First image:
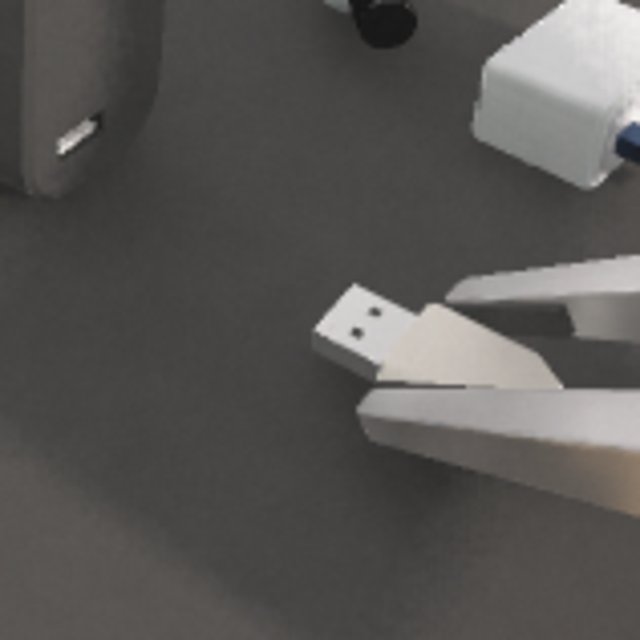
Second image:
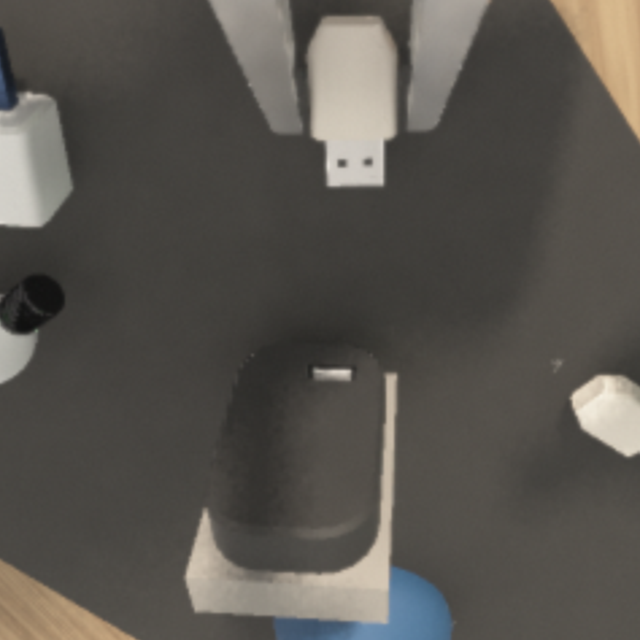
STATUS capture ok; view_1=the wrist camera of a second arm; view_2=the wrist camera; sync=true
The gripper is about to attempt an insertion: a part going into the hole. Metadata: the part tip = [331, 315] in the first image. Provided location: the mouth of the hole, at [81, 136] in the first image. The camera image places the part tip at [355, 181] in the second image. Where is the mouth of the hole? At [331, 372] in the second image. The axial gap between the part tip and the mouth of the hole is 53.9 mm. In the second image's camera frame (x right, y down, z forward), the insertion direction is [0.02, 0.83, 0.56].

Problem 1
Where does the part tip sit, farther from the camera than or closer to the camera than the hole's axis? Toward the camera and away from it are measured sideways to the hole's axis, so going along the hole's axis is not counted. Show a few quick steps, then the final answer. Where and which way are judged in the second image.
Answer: The second image: tip at [355, 181], hole at [331, 372]
The first image: tip at [331, 315], hole at [81, 136]
Let g be the gap along the axis, d the offset away from the second image's camera, and s the offset to the right in the second image
s ≈ 7.5 mm
In the second image it looks 40.3 mm out along the axis: 0.7 g + 0.71 d - 0.02 s = 40.3
In the first image it looks 8.1 mm across the axis (down is positive): 0.66 d + 0.75 s = 8.1
Solving: g = 54.0 mm, d = 3.7 mm
Final answer: farther
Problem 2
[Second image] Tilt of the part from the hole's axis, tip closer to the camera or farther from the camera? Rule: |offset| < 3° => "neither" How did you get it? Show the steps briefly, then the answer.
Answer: Tip at [355, 181]
30 mm back along its center line: [352, 46]
If it were straight, that would be at [352, 47]
The difference has a component of 1.3 px farther from the camera
At about 1.81 px/mm, that's 1.3 / 1.81 = 0.7 mm
Its tail end leans asin(0.7 / 30) = 1° that way, so its tip points closer to the camera
Final answer: neither
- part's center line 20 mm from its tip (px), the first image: [451, 377]
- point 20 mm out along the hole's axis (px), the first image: [176, 182]
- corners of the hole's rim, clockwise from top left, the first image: [58, 140], [103, 108], [102, 132], [57, 164]
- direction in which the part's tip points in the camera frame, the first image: [-0.79, -0.37, 0.50]
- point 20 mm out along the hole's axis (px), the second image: [327, 312]
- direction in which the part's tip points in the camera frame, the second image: [0.02, 0.84, 0.54]
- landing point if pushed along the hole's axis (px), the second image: [359, 360]
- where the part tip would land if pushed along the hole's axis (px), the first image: [54, 177]
